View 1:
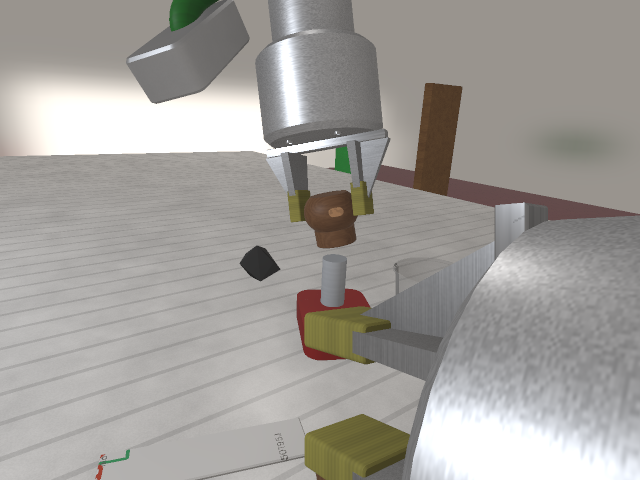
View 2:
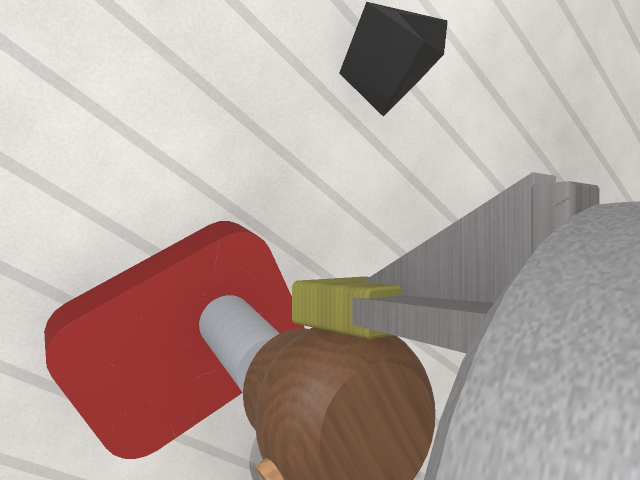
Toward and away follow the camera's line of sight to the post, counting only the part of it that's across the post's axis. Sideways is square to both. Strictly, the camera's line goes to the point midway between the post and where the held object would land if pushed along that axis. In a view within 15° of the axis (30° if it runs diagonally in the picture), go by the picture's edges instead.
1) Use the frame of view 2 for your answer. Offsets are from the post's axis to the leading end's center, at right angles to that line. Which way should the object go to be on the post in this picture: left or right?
left

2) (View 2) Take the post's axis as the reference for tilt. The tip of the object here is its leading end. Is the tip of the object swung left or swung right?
It's swung left.

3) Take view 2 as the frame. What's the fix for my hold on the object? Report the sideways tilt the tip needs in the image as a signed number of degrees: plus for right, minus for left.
9°

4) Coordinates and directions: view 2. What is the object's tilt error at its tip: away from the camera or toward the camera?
The tip is off by 10° away from the camera.

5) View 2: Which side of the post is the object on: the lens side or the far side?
the far side

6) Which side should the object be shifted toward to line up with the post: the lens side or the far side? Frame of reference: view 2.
the lens side

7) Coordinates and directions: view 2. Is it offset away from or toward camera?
Away
